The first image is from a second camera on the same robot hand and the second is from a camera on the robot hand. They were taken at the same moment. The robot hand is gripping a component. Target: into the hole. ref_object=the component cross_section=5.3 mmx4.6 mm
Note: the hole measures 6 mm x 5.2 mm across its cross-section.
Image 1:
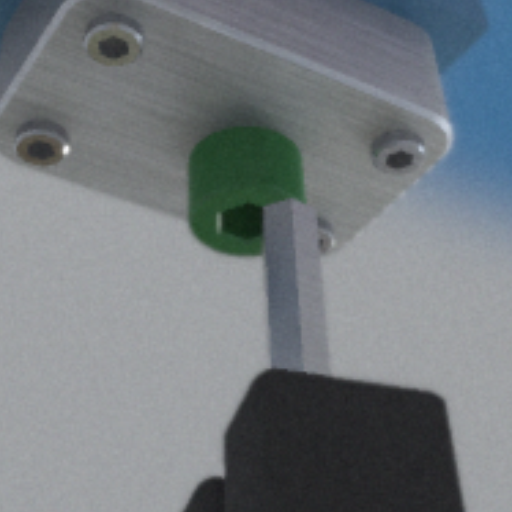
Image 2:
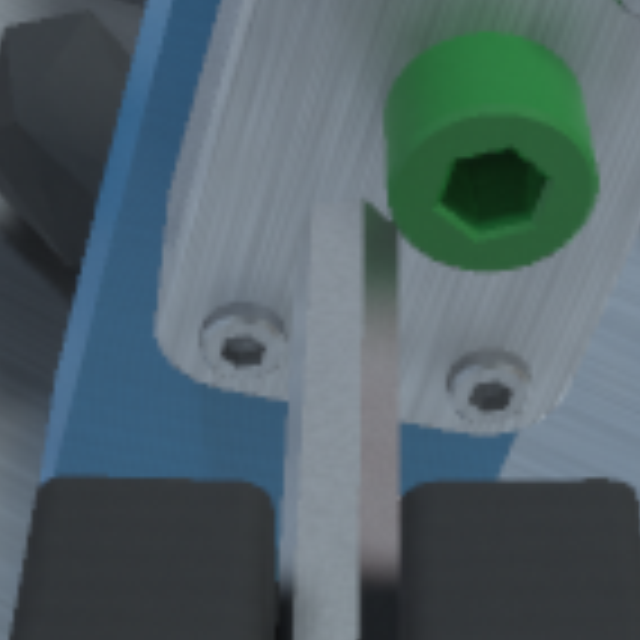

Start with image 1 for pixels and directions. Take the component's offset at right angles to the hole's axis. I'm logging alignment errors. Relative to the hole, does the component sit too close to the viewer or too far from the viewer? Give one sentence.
It sits too close to the viewer.
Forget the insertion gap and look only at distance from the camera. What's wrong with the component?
Too close to the camera.
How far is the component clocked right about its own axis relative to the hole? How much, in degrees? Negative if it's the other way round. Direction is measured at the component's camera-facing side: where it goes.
3.4
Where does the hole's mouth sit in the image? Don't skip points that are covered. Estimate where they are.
[248, 224]
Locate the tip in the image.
[287, 214]
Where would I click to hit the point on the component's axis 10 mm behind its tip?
[294, 312]
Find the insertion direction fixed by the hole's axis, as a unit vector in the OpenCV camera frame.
[-0.01, -0.68, 0.73]
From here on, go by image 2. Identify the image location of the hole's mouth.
[493, 195]
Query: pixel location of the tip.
[347, 231]
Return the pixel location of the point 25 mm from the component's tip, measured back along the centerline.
[338, 604]
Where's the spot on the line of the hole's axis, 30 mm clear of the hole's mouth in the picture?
[543, 617]
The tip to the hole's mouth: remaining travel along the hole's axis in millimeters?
4.5 mm
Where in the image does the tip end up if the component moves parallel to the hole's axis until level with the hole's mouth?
[346, 180]
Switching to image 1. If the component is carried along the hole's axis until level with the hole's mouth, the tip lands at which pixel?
[284, 174]
